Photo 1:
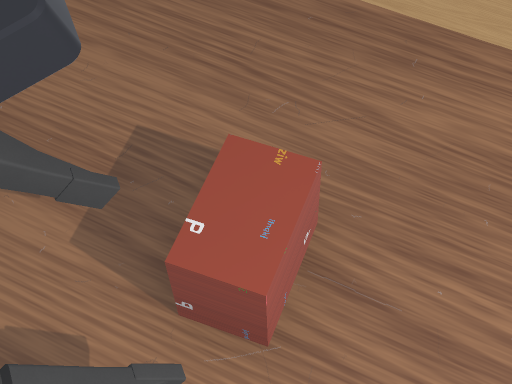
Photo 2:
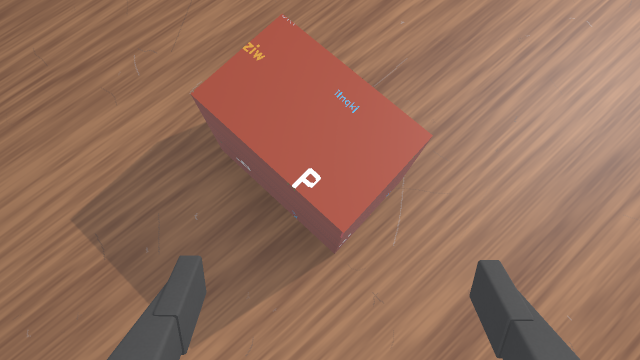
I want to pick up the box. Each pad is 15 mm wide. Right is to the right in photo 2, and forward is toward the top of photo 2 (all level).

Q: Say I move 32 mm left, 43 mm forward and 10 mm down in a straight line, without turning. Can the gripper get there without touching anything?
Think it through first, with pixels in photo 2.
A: Path of the gripper's tip: (339, 276) to (259, 171)
Height above the table: 49 mm to 40 mm
After 44 mm, a finger hits the box at (397, 174).
Answer: No
